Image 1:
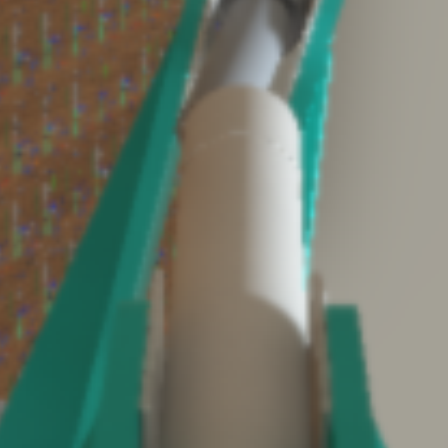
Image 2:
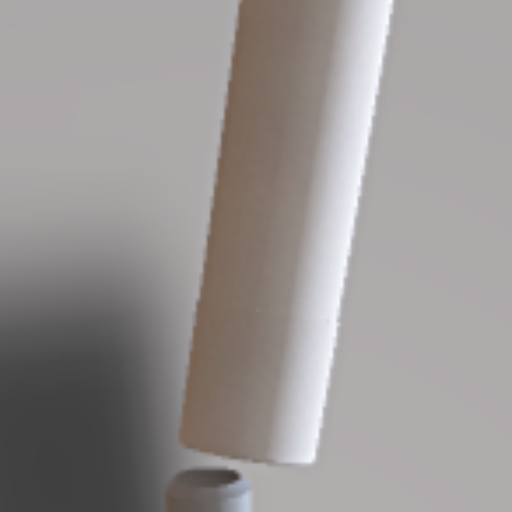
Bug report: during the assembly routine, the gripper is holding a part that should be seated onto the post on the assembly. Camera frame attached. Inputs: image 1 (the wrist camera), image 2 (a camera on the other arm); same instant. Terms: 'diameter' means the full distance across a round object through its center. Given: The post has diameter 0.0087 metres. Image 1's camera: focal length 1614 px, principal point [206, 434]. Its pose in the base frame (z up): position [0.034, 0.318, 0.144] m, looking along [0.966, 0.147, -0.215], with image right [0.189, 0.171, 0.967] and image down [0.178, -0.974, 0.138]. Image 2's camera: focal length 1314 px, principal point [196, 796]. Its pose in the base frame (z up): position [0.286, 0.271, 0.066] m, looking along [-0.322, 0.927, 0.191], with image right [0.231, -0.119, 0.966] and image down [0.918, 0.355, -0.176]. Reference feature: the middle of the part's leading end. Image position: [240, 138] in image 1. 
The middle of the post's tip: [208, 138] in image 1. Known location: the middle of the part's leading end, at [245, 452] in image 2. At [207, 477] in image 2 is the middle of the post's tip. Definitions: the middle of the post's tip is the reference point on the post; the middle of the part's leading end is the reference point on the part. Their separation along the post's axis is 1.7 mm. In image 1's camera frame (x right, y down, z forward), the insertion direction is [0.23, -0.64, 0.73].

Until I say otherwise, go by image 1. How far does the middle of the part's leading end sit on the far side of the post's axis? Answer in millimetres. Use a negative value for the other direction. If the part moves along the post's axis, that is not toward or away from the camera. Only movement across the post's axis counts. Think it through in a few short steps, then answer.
Image 1: leading end at [240, 138], post at [208, 138]
Image 2: leading end at [245, 452], post at [207, 477]
Let g be the gap along the axis, d the offset away from image 1's camera, and s the offset to the right in image 1
s ≈ 3.6 mm
In image 1 it looks -1.5 mm out along the axis: 0.55 g + 0.83 d - 0.01 s = -1.5
In image 2 it looks 2.3 mm out along the axis: 0.96 g - 0.29 d - 0.04 s = 2.3
Solving: g = 1.7 mm, d = -2.9 mm
So: -2.9
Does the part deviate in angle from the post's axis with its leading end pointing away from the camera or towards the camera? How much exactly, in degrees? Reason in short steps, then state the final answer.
Leading end at [240, 138]
50 mm back along its center line: [236, 369]
If it were straight, that would be at [130, 408]
The difference has a component of 68.3 px towards the camera
At about 7.95 px/mm, that's 68.3 / 7.95 = 8.6 mm
Its tail end leans asin(8.6 / 50) = 10° that way, so its leading end points away from the camera
So: away, 10°
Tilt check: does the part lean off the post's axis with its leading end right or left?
left
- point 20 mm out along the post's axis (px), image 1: [167, 231]
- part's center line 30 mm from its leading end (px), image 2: [297, 121]
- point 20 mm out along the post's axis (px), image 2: [202, 262]
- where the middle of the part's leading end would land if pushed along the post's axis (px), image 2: [245, 468]
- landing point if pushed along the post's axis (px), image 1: [243, 131]
